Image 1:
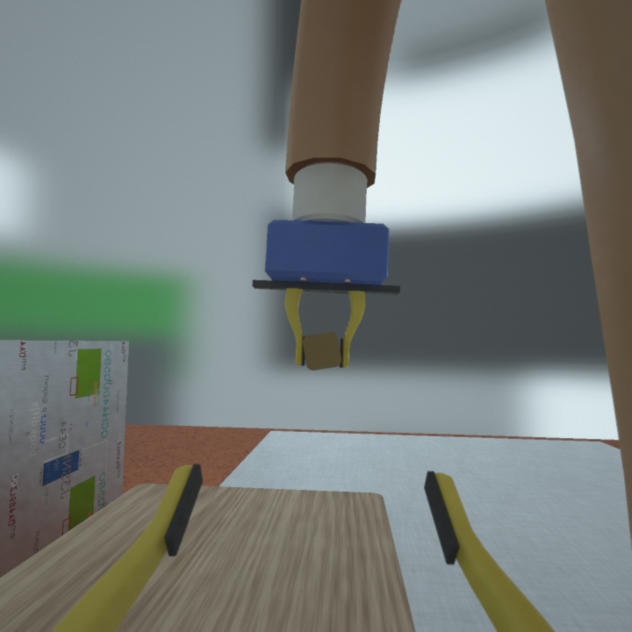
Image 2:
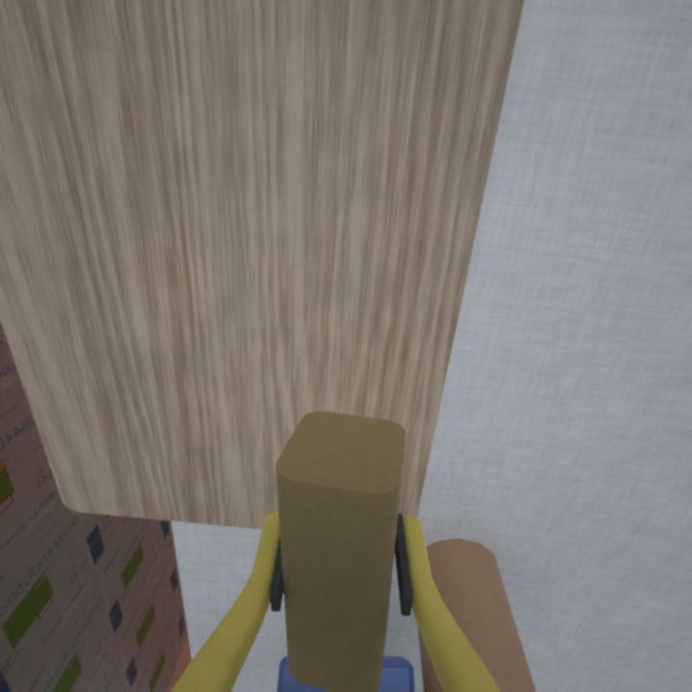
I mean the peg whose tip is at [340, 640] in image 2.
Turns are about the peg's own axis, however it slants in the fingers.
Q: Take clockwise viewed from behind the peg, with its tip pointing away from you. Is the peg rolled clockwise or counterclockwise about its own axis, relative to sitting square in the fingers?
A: clockwise
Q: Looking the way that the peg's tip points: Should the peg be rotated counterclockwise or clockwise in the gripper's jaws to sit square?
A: counterclockwise
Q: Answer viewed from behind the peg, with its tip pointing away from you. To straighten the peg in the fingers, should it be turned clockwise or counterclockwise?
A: counterclockwise
